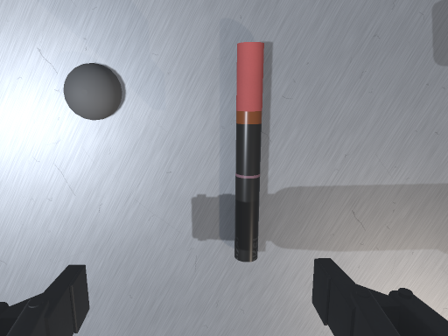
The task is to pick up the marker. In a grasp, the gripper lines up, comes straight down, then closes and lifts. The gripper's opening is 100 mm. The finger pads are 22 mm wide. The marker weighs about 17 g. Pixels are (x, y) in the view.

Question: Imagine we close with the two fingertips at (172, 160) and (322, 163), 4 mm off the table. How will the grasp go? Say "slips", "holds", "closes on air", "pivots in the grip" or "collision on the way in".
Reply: holds
